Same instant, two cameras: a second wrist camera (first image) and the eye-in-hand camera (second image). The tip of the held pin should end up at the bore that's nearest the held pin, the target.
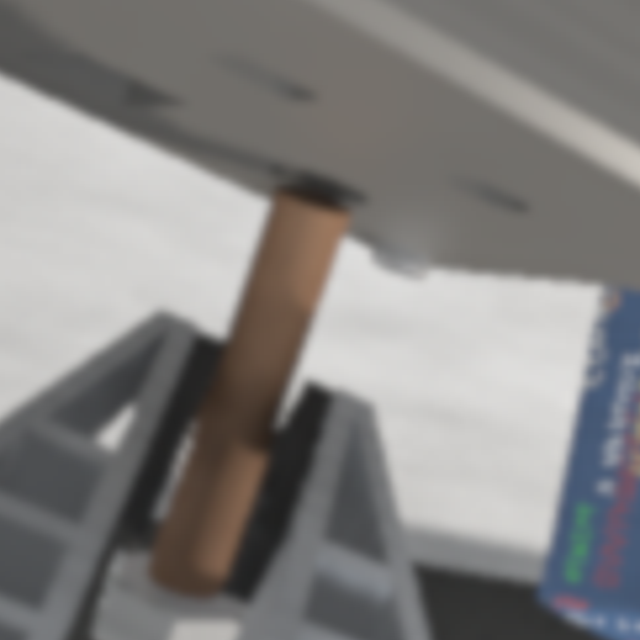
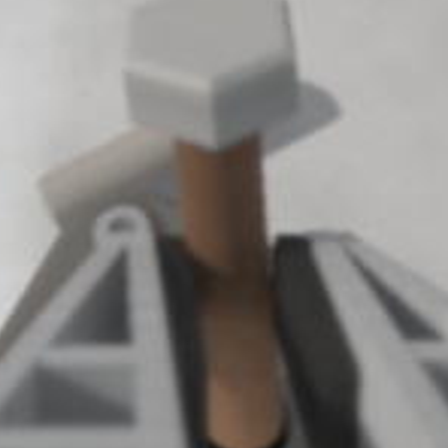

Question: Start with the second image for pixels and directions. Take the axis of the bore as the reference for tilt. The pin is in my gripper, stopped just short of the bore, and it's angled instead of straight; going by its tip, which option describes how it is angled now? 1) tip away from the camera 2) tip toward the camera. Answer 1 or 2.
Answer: 2
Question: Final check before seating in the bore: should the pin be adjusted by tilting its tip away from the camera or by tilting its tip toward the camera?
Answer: It should be adjusted by tilting its tip 22° away from the camera.
